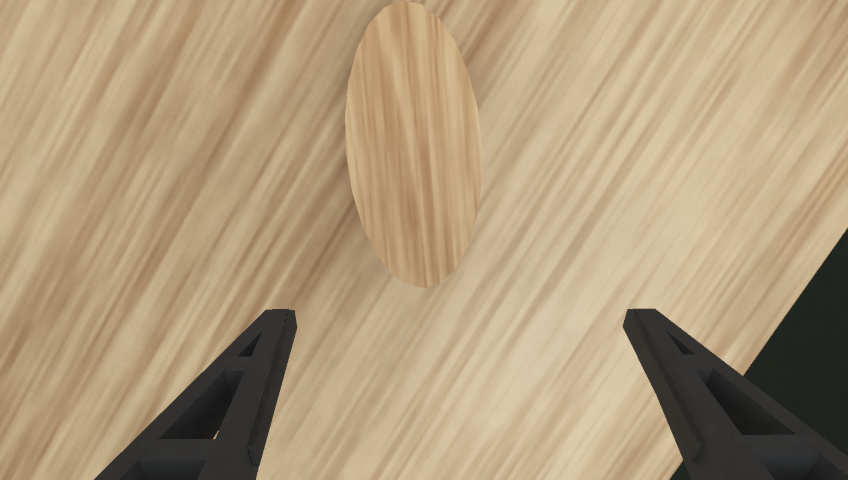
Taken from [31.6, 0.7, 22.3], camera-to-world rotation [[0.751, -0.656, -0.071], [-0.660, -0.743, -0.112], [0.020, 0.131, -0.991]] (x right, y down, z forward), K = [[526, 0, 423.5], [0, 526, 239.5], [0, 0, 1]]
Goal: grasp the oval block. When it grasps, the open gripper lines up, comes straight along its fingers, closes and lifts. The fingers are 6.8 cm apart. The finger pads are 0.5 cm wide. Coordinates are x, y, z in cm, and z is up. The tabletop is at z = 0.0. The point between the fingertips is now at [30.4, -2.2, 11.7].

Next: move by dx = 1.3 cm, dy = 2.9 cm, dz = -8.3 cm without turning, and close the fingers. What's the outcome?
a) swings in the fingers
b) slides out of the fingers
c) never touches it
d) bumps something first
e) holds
c

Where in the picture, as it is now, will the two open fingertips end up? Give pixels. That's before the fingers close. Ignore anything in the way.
[318, 170] and [509, 171]

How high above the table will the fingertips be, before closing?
3.4 cm

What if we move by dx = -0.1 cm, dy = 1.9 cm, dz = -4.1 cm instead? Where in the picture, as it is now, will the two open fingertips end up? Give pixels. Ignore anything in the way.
[278, 231] and [520, 231]

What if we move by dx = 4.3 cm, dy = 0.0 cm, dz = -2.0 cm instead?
[449, 176] and [732, 177]
